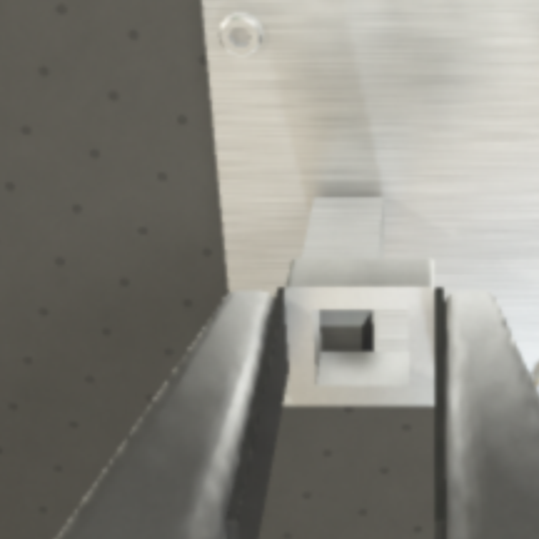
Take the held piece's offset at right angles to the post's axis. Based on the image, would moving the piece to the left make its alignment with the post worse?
No
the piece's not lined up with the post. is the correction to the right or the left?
to the left
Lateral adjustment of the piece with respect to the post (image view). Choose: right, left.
Left
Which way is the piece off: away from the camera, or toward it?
toward
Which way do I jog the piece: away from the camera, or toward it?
away
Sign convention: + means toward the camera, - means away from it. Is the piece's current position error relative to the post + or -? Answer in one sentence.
The error is +.
